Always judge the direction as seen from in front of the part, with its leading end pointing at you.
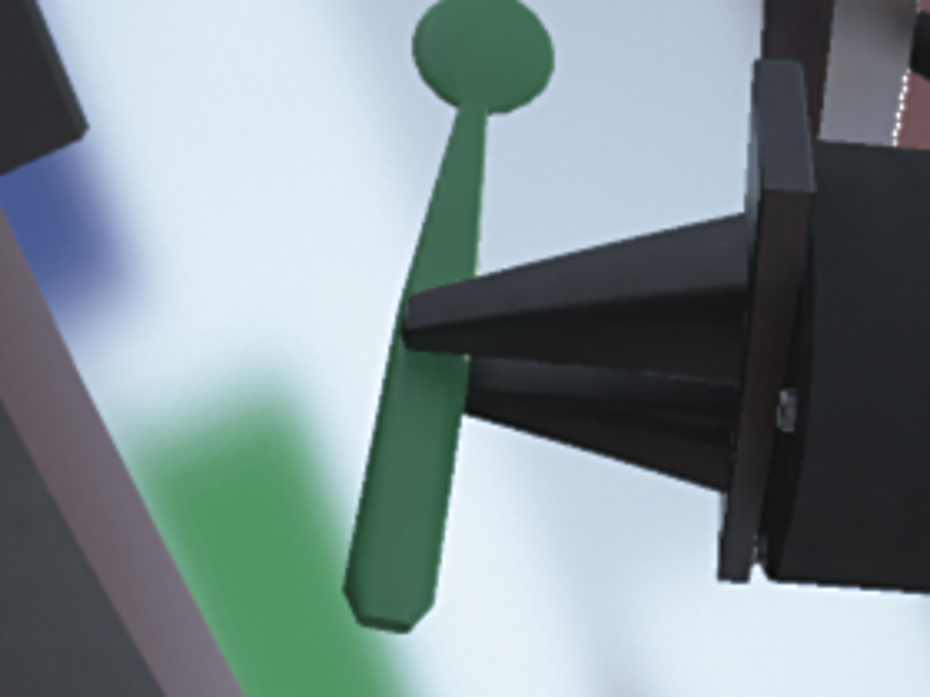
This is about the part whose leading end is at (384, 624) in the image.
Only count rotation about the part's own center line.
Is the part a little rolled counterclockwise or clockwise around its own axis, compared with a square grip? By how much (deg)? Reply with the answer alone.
clockwise, 19°
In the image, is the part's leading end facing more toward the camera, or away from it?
toward
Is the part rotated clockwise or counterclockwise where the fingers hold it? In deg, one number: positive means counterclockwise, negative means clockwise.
-19
